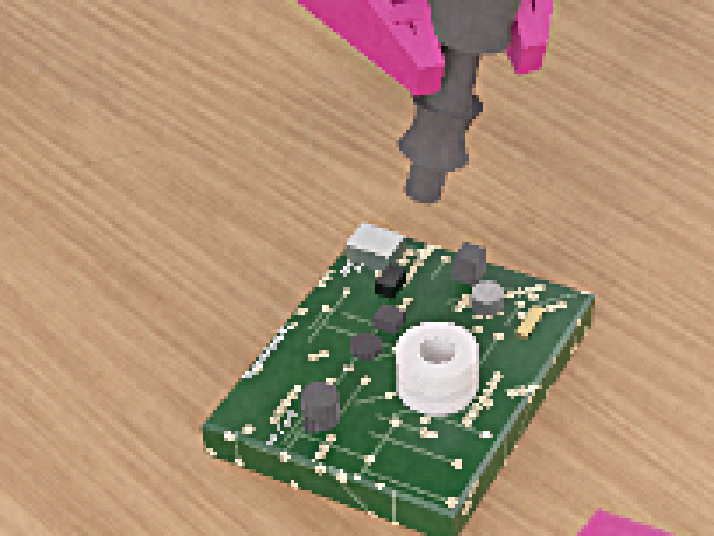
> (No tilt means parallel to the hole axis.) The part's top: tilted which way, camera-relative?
Away from the camera.
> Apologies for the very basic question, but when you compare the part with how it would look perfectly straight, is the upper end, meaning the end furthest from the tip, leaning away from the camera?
Yes
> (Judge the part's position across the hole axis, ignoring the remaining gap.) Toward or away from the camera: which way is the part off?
Away from the camera
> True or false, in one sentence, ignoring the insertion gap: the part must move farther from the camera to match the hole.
False, it must not move farther from the camera.
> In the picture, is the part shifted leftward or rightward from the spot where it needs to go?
It's shifted leftward.
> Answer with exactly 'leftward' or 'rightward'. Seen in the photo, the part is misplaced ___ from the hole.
leftward
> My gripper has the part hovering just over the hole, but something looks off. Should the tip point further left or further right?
Further right.
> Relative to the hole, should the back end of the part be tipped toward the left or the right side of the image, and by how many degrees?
Toward the left side, 14 degrees
